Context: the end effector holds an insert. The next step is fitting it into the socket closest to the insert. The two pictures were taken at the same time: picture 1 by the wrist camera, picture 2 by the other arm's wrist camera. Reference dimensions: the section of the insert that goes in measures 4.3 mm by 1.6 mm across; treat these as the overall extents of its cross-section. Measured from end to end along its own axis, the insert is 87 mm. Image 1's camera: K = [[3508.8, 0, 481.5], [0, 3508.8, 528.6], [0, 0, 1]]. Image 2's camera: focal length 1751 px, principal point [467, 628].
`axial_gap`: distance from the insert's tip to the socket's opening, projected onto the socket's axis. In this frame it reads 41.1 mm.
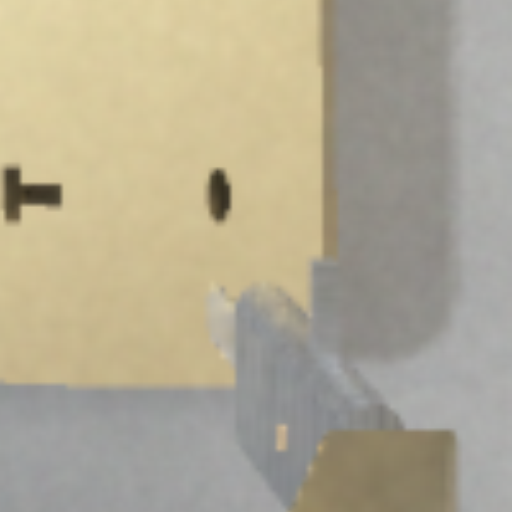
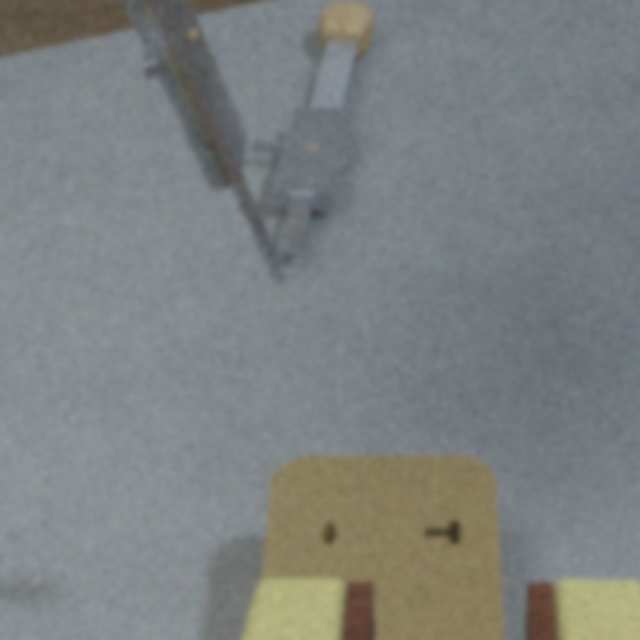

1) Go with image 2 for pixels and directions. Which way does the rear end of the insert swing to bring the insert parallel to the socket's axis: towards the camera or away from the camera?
towards
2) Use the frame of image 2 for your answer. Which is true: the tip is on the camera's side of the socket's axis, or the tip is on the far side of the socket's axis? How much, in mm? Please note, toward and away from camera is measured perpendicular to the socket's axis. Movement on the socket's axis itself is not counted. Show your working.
Image 2: tip at [278, 275], socket at [329, 533]
Image 1: tip at [216, 313], socket at [218, 195]
Let g be the gap along the axis, d the offset away from image 2's camera, and s the offset to the right in image 2
s ≈ -3.8 mm
In image 2 it looks 30.1 mm out along the axis: 0.74 g + 0.68 d + 0.01 s = 30.1
In image 1 it looks 7.5 mm out along the axis: 0.23 g + 0.84 d + 0.48 s = 7.5
Solving: g = 40.8 mm, d = -0.1 mm
Answer: camera's side, 0.1 mm
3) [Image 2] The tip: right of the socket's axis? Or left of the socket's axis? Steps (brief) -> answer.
Tip at [278, 275], socket at [329, 533]
Gap along the axis ≈ 41.1 mm
Pushed straight in, it lands at [300, 536]
Its miss has a component of 28.8 px left
Scale that way ≈ 7.56 px/mm
Offset = 28.8 / 7.56 = 3.8 mm
Answer: left
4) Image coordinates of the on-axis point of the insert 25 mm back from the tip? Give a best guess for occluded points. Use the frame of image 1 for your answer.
[297, 412]
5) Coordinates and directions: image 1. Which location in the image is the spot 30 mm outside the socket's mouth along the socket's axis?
[179, 283]
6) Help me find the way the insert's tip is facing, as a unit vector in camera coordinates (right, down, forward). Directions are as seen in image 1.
[-0.27, -0.31, 0.91]
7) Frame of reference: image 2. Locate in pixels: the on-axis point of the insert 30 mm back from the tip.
[175, 41]
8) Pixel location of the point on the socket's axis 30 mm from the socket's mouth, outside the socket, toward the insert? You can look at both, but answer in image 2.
[316, 349]
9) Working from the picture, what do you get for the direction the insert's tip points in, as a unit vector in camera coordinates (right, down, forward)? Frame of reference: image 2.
[0.29, 0.67, 0.68]
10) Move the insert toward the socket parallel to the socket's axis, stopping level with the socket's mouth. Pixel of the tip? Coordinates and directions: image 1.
[265, 188]
